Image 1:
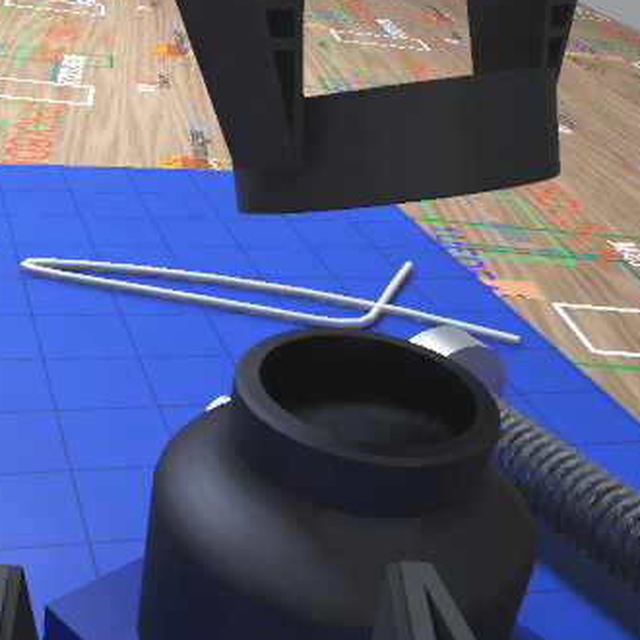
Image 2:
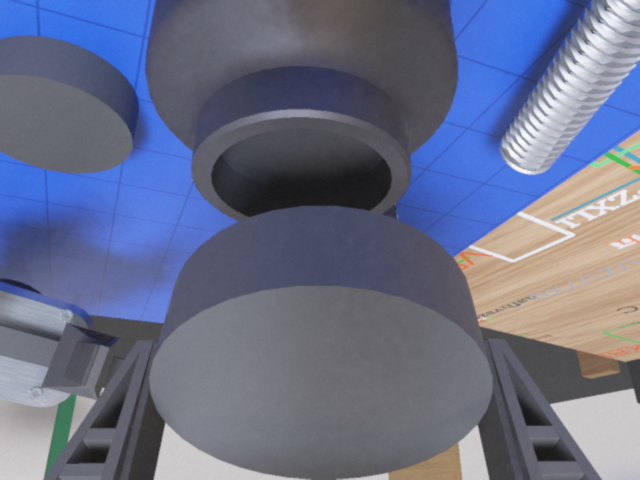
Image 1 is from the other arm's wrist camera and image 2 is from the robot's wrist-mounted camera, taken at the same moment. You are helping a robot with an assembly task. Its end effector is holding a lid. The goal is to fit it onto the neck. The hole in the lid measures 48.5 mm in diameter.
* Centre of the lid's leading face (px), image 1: (394, 192)
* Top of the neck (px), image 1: (367, 385)
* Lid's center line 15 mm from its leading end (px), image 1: (386, 99)
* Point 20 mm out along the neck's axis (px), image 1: (390, 280)
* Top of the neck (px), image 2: (301, 184)
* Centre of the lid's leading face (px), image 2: (321, 320)
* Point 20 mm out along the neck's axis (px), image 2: (300, 270)
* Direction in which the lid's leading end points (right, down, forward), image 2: [0.01, -0.66, 0.75]
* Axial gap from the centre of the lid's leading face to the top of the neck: 33 mm
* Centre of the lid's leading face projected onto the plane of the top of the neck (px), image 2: (320, 167)
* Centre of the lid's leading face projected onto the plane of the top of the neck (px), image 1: (357, 364)
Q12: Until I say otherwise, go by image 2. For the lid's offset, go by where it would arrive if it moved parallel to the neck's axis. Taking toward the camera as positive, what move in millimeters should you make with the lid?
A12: -7 mm
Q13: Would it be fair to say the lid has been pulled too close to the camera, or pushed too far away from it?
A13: pulled
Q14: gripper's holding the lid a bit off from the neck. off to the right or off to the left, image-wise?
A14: to the right
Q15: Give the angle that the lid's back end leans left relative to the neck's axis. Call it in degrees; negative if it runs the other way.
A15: 1.3
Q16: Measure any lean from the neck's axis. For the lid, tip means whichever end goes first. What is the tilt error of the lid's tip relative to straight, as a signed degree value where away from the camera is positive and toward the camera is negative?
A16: +21.5°
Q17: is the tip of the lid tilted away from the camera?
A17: yes
